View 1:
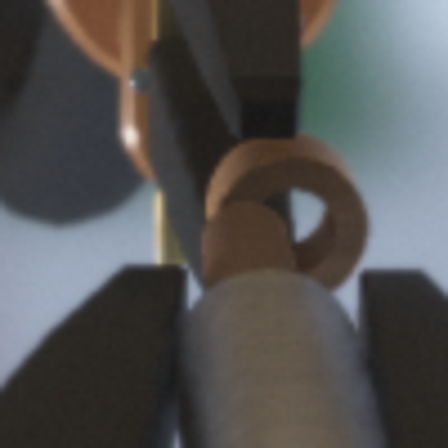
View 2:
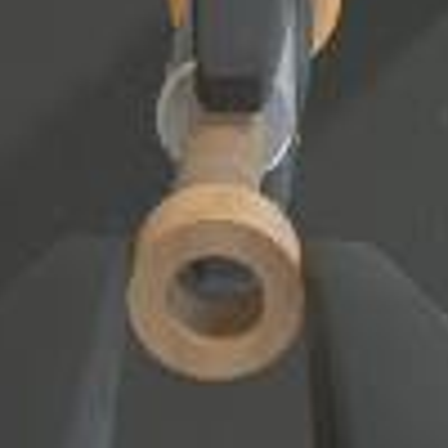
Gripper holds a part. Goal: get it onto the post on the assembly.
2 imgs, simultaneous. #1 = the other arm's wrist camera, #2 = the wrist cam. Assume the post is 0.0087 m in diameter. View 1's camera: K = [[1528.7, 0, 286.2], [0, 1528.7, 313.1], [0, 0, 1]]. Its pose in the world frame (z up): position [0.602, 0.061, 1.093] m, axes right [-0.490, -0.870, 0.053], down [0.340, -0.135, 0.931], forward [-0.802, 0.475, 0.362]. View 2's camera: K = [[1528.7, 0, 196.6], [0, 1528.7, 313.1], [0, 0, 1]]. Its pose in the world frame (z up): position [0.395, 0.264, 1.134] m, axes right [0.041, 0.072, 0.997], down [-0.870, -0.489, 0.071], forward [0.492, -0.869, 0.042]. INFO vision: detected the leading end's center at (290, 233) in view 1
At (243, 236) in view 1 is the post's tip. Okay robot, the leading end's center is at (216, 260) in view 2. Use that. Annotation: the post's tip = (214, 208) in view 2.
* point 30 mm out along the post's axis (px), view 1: (226, 143)
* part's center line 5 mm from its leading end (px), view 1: (285, 217)
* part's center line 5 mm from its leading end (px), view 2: (216, 281)
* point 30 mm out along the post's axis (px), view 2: (197, 348)
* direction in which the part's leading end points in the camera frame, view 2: [0.02, -0.43, 0.90]
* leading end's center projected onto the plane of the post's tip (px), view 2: (217, 254)
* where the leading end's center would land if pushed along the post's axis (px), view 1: (291, 238)

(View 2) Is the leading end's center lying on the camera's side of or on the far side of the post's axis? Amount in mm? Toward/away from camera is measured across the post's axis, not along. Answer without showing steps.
far side, 4.8 mm

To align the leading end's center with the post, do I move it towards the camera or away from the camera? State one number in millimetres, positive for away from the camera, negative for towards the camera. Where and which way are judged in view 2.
-4.8
